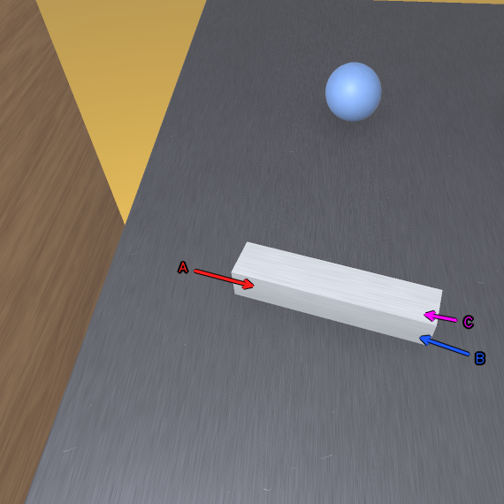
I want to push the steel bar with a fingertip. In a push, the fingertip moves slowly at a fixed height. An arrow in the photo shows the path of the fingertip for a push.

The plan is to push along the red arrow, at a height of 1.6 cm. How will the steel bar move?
It slides along with almost no turn.
